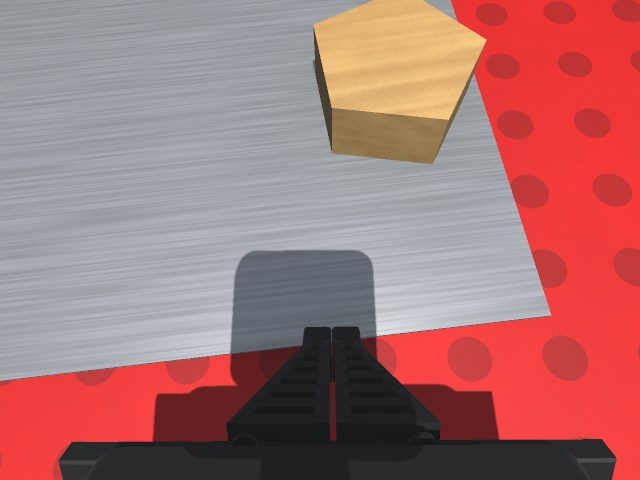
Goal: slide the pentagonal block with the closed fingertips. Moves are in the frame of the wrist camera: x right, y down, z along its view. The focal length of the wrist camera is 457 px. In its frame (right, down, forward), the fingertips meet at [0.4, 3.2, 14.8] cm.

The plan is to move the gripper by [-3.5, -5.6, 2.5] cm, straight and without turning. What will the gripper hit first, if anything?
Nothing

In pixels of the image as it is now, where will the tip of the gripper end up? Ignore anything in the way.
[238, 176]
